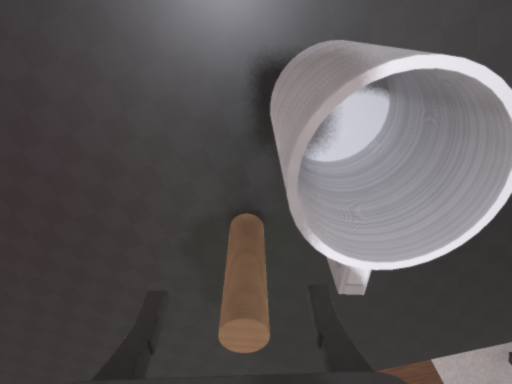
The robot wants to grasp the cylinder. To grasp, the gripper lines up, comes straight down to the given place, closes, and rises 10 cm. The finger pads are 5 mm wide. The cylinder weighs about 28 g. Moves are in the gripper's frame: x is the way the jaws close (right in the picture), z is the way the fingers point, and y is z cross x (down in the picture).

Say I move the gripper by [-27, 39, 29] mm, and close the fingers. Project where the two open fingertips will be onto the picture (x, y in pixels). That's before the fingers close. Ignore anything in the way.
[143, 309] and [246, 306]

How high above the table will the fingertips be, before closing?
76 mm

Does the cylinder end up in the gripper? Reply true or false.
false
